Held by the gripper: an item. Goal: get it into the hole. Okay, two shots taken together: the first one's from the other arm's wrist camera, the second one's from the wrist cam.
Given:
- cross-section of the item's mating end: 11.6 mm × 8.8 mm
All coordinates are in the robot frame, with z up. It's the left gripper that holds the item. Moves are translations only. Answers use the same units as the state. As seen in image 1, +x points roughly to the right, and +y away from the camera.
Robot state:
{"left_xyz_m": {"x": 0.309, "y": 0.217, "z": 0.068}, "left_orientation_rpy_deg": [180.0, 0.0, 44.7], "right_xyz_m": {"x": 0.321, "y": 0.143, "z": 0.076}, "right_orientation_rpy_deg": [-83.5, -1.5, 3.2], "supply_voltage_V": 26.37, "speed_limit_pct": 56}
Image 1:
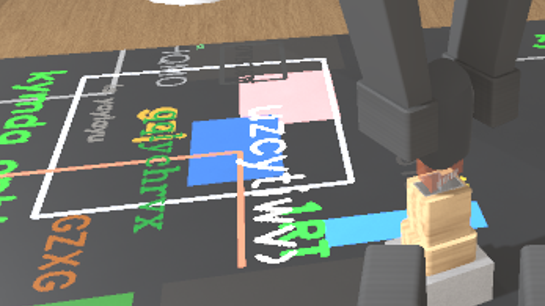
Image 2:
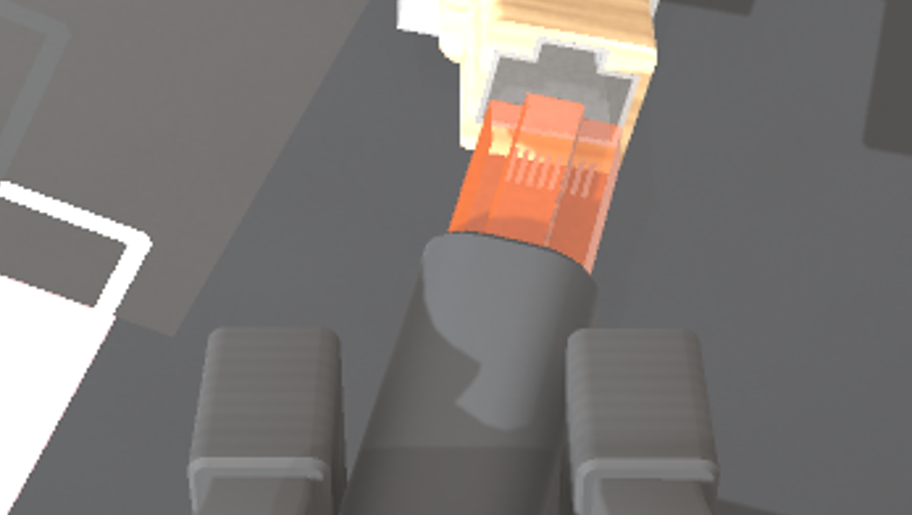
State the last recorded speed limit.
56%

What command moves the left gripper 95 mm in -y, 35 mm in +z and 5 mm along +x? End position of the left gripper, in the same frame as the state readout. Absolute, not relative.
{"x": 0.314, "y": 0.122, "z": 0.103}

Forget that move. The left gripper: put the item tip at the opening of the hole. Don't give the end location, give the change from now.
{"x": 0.000, "y": 0.001, "z": -0.004}
